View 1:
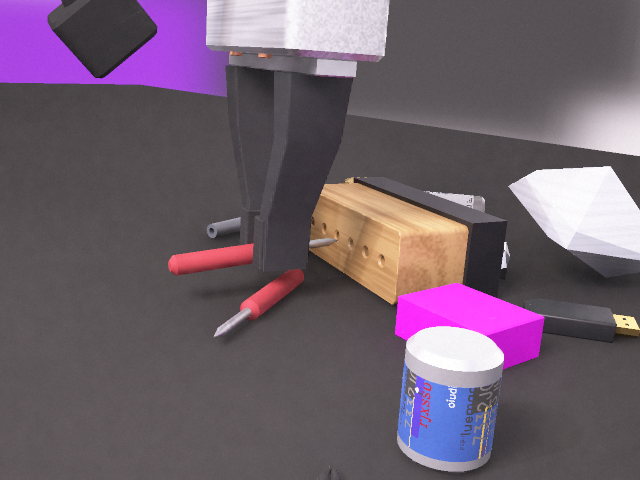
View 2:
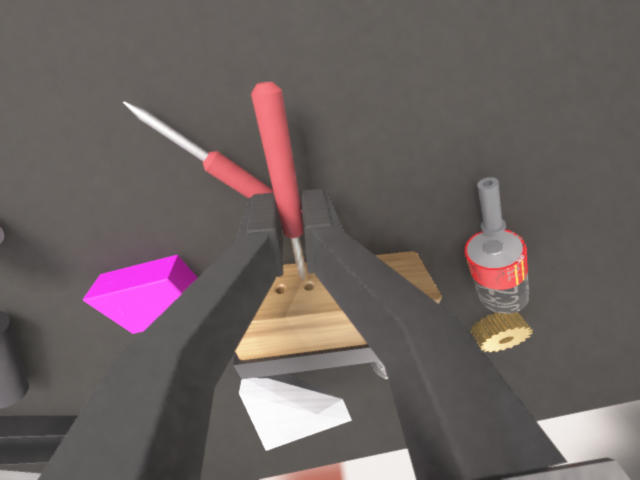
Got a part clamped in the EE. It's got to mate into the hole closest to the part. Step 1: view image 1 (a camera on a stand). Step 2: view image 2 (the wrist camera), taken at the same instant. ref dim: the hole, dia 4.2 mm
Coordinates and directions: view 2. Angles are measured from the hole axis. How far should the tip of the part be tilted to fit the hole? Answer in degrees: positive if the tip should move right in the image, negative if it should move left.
-3°
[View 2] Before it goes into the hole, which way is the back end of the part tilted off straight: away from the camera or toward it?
The back end is tilted 3° away from the camera.
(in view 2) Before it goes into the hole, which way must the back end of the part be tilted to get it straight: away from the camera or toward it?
The back end must be tilted 3° toward the camera.
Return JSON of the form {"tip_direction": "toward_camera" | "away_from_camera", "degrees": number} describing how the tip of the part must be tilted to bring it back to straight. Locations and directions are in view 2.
{"tip_direction": "away_from_camera", "degrees": 3}
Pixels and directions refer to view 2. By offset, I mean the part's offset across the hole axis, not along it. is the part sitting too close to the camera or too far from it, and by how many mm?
too close to the camera, 3 mm
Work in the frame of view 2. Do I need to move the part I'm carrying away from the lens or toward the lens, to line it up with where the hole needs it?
I need to move it away from the lens.
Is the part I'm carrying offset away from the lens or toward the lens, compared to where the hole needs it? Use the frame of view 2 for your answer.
It's offset toward the lens.
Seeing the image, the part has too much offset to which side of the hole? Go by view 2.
The left
